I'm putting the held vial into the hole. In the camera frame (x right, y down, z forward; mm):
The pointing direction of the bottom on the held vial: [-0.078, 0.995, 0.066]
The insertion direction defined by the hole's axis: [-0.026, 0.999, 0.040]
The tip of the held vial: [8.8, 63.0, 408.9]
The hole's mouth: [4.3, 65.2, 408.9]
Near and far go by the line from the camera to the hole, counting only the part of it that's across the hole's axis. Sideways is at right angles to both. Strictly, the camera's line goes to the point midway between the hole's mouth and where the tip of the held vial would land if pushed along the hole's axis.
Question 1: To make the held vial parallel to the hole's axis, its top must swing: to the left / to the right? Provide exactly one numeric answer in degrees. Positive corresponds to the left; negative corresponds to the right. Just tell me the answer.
+3

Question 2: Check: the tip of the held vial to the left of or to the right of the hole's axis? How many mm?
4.4 mm right

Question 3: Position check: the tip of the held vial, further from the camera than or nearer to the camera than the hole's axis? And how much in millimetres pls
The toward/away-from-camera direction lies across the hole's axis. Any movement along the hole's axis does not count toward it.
0.1 mm further

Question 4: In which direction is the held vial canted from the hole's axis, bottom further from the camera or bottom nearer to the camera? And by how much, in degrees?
1 degree further
